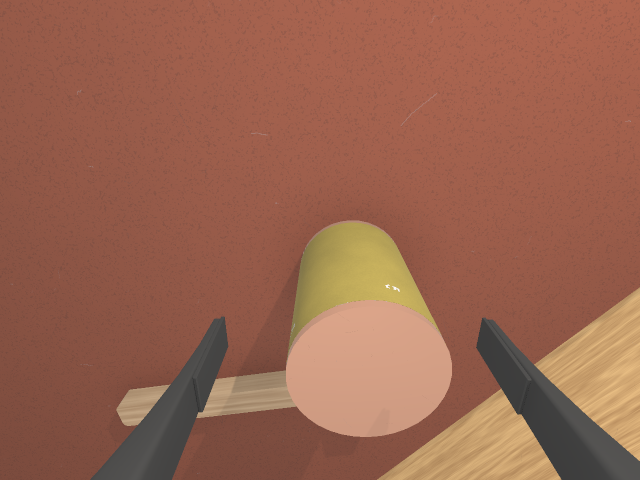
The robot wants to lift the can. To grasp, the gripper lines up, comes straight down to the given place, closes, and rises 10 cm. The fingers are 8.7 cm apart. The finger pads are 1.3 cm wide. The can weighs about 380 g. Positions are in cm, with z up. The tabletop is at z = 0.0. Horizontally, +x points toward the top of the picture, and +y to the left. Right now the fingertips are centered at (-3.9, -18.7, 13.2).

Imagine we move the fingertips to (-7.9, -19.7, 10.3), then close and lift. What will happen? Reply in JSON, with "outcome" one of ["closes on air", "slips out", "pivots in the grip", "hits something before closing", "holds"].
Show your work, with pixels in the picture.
Open fingertips: (272, 364) and (459, 365)
Their height above the table: 10.3 cm
Way in: clear.
The fingers overlap it by 0.7 cm from their tips.
Width at the pads: 7.3 cm
Once gripped, the pads press on it head-on.
Weight: about 380 g
Center of mass: (357, 309), 0.1 cm horizontally from the middle of where it's gripped
The pads can hold that.
Answer: {"outcome": "holds"}

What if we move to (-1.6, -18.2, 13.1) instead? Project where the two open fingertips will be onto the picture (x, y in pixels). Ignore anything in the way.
(203, 273) and (472, 273)

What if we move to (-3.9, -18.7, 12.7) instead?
(230, 323) and (473, 324)

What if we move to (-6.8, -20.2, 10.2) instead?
(282, 345) and (474, 346)

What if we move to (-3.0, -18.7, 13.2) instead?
(222, 311) and (481, 312)
